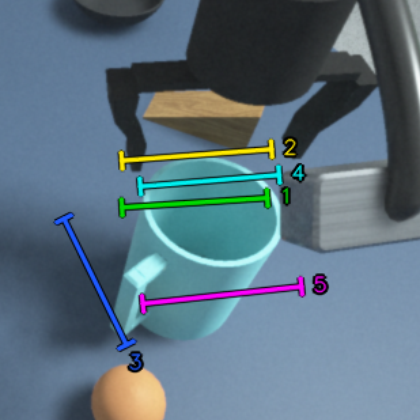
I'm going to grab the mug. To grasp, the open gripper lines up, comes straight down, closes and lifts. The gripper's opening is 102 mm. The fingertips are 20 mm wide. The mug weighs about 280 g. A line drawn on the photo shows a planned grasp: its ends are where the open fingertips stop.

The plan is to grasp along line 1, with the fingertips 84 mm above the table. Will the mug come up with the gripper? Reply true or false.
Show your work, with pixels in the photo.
Open fingertips: [122, 207] and [267, 198]
Way in: clear.
The fingers overlap it by 20 mm from their tips.
Width at the pads: 82 mm
Once gripped, the pads press on it about 5° from head-on.
Weight: about 280 g
Center of mass: [184, 263], 25 mm horizontally from the middle of where it's gripped
The pads can hold that.
Answer: true
